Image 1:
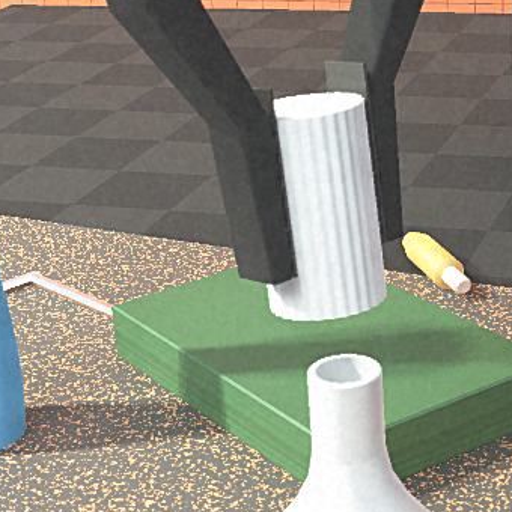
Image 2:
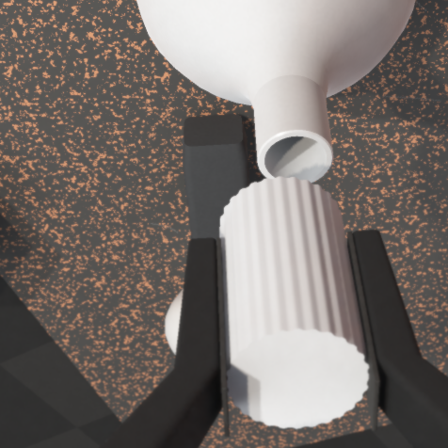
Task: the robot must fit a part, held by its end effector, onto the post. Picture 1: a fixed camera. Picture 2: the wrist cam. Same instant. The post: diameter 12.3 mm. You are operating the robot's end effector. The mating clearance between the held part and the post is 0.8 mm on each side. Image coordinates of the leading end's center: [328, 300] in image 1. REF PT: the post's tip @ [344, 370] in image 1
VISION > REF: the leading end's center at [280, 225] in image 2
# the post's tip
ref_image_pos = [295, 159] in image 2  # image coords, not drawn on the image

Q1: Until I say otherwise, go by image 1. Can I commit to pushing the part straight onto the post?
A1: No. Tilt the part's back end 4° right and 5° to the near side, pivoting on its leading end. Move the part 1.9 mm right and 2.8 mm to the far side. Then guide it straight on.
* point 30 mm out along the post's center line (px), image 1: [334, 199]
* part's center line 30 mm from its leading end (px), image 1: [304, 118]
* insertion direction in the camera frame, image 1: [0.05, 0.94, 0.35]
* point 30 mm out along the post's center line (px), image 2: [310, 301]
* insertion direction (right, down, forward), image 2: [-0.01, -0.68, 0.73]
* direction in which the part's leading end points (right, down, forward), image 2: [-0.01, -0.60, 0.80]
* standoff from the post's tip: 13.9 mm
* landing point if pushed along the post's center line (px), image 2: [275, 164]
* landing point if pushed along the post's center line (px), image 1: [333, 378]
